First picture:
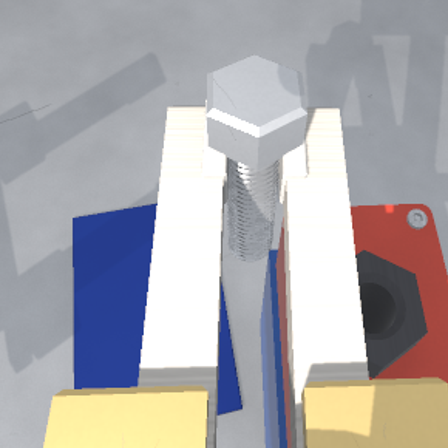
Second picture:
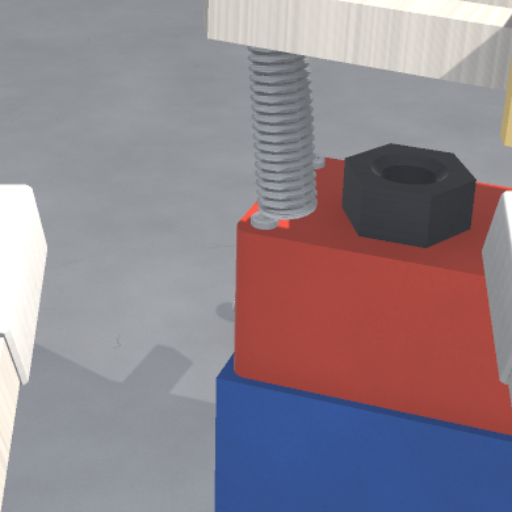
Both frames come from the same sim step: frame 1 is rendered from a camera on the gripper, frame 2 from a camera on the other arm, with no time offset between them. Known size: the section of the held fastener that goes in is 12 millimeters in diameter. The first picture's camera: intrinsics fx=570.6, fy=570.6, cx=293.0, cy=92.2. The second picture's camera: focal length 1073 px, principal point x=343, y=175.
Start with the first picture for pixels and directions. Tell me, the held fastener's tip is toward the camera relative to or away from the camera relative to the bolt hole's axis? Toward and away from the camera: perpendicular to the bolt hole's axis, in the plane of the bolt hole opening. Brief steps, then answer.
The first picture: lower end at x=250, y=242, bolt hole at x=372, y=305
The second picture: lower end at x=287, y=208, bolt hole at x=409, y=168
Let g be the gap along the axis, d the offset away from the first picture's camera, and s the offset to the right in the first picture
s ≈ -34.9 mm
In the first picture it looks -4.8 mm out along the axis: 0.36 g + 0.89 d + 0.29 s = -4.8
In the second picture it looks -9.9 mm out along the axis: 0.92 g + 0.21 d + 0.33 s = -9.9
Solving: g = 0.4 mm, d = 5.8 mm
=> away
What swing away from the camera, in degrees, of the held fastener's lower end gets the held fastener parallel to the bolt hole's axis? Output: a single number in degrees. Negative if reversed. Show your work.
Lower end at x=250, y=242
50 mm back along its center line: x=255, y=121
If it were straight, that would be at x=255, y=139
The difference has a component of 18.1 px away from the camera
At about 4.25 px/mm, that's 18.1 / 4.25 = 4.3 mm
Its rear end leans asin(4.3 / 50) = 5° that way, so its lower end points toward the camera
=> +5
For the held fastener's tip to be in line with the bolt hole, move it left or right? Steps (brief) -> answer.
Lower end at x=250, y=242, bolt hole at x=372, y=305
Gap along the axis ≈ 0.6 mm
Pushed straight in, it lands at x=250, y=243
Its miss has a component of 134.9 px left
Scale that way ≈ 3.87 px/mm
Offset = 134.9 / 3.87 = 34.9 mm
=> right
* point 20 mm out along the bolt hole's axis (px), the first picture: x=389, y=277
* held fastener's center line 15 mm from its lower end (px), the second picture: x=283, y=136
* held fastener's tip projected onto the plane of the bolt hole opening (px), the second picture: x=287, y=211
